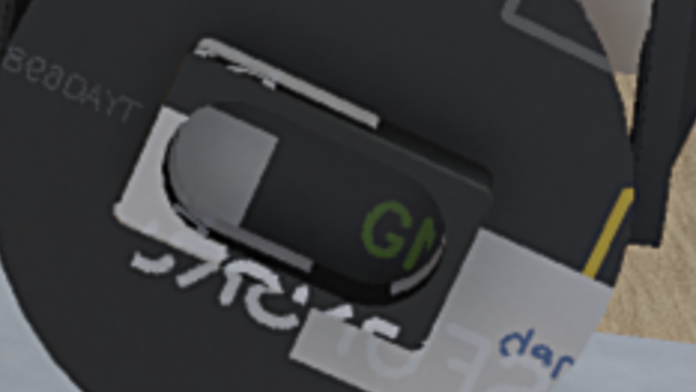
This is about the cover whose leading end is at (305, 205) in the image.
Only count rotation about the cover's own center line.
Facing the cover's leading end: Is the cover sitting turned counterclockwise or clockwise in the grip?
Clockwise

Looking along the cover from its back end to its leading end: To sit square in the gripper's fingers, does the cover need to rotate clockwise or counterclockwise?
Clockwise

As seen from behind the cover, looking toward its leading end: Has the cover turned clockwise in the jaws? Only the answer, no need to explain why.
No

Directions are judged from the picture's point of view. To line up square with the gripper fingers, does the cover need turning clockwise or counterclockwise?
Counterclockwise
